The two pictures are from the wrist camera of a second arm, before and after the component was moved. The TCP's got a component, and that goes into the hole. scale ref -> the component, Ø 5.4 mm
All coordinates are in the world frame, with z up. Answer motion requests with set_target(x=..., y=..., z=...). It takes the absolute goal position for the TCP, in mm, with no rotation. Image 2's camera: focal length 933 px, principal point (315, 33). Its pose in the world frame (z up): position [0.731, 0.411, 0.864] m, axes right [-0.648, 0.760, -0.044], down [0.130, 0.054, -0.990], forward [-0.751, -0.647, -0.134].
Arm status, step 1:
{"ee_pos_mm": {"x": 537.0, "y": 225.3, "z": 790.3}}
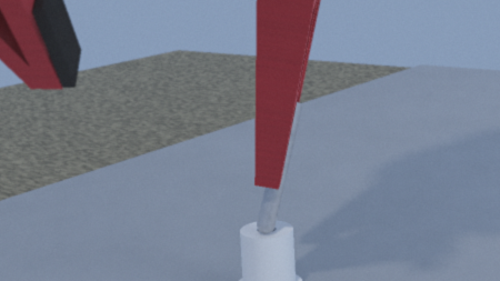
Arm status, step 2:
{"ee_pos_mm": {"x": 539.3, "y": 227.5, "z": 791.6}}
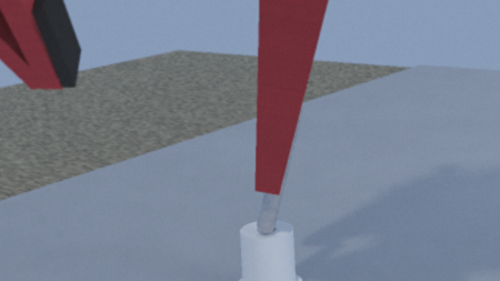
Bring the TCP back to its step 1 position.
set_target(x=537.0, y=225.3, z=790.3)
